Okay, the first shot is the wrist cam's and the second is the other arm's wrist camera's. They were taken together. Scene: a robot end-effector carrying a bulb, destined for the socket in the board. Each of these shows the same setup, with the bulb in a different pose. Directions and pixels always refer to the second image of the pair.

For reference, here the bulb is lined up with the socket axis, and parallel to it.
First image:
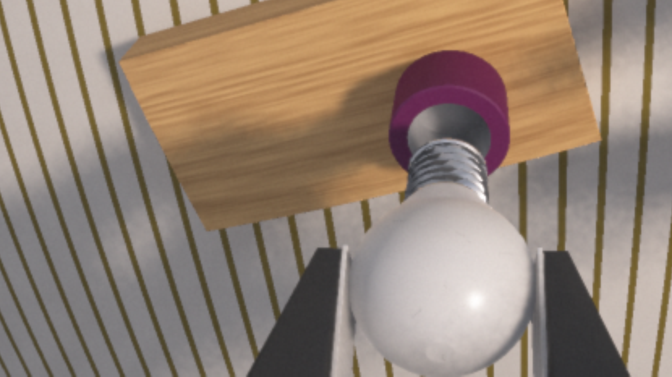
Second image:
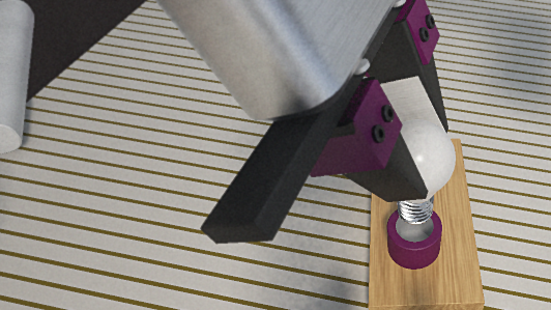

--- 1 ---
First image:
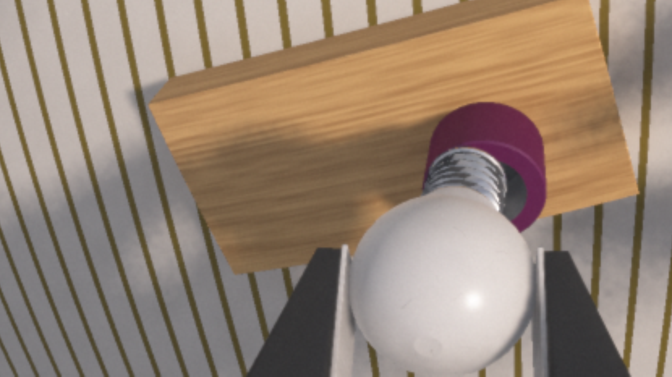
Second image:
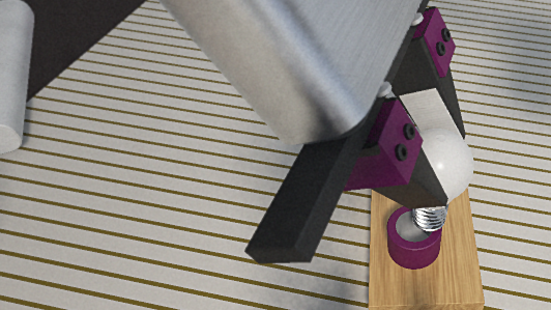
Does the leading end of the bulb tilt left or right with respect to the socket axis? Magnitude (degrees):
3.1 degrees left

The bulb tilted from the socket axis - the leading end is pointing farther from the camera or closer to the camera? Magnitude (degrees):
3.4 degrees closer
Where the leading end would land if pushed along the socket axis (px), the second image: [428, 223]

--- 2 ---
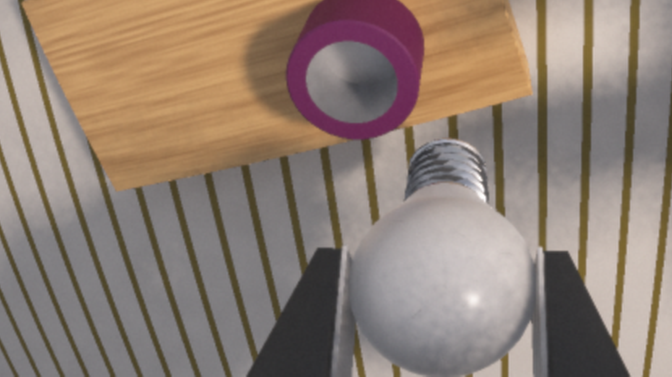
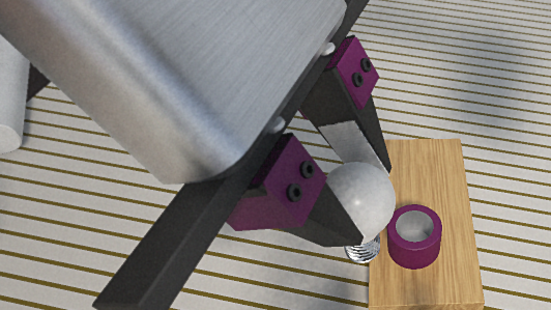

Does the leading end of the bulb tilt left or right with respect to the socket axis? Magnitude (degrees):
0.5 degrees right

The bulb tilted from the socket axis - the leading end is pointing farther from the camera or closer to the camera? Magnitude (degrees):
0.2 degrees farther
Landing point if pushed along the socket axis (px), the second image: [362, 248]
